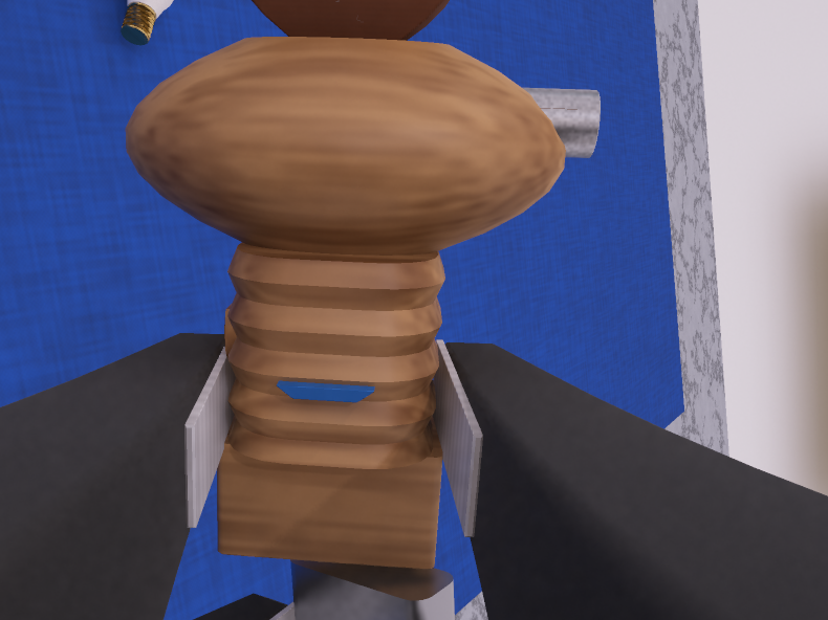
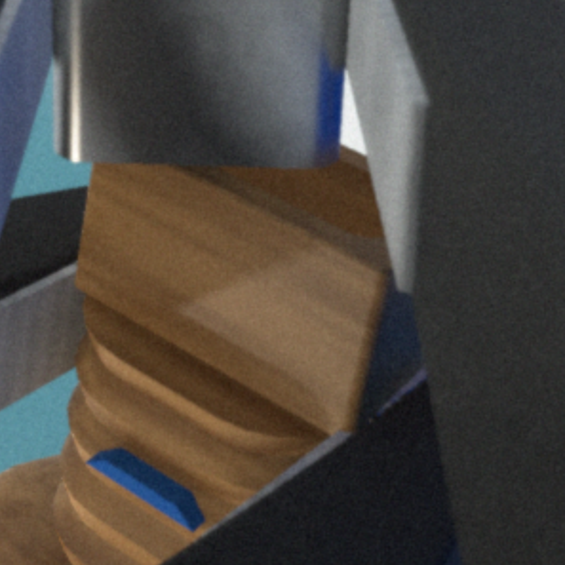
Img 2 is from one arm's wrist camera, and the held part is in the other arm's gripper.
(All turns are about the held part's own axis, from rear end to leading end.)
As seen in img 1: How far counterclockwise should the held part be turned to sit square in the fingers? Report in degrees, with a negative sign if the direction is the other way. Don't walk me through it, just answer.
4.6
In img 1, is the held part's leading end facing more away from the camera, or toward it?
away
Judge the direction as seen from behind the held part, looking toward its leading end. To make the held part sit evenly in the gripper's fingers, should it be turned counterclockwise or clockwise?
counterclockwise
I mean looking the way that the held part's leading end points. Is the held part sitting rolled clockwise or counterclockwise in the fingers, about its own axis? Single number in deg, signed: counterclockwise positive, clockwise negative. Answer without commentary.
-4.6
